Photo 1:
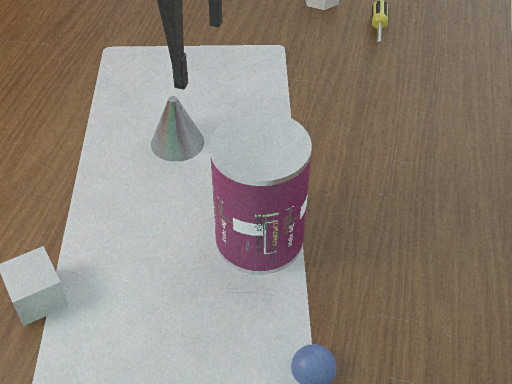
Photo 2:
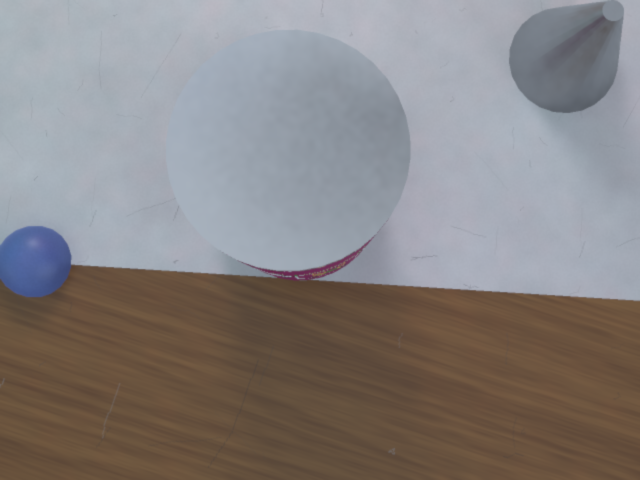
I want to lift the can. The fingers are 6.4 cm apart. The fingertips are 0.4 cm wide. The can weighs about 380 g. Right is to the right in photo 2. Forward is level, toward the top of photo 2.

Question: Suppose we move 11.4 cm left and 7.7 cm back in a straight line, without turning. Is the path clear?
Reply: Yes.
